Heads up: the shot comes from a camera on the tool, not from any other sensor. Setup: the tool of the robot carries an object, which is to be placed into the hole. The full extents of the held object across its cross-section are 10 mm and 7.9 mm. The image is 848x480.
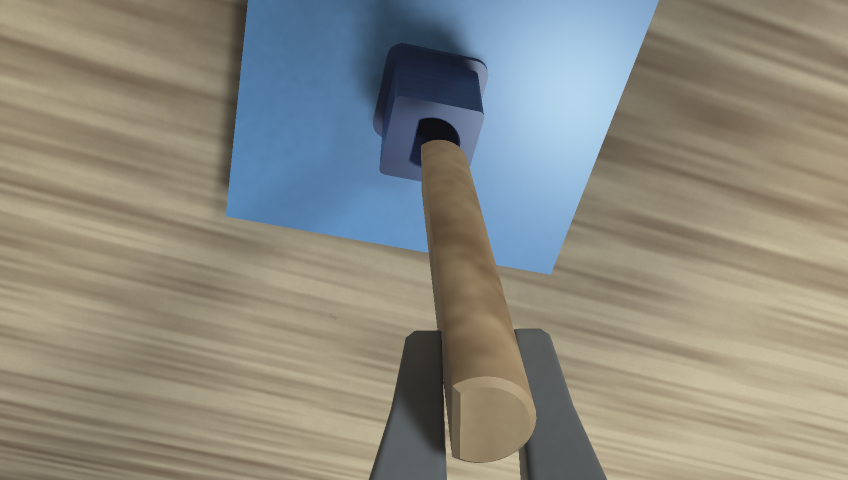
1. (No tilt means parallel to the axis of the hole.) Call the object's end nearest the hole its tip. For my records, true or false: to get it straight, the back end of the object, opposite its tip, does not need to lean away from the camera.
False
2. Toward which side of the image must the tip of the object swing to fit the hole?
Right
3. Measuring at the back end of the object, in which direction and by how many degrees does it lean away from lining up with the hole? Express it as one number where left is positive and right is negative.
-3°
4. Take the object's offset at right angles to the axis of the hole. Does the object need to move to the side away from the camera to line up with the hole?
Yes
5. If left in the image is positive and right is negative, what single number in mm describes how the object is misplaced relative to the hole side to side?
-1.2 mm
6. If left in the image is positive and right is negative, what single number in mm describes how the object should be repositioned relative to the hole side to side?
+1.2 mm
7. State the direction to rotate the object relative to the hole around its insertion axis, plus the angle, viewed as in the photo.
clockwise, 13°
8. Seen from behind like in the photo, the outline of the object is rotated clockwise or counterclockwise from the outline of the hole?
counterclockwise
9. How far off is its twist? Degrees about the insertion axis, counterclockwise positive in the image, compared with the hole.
+13
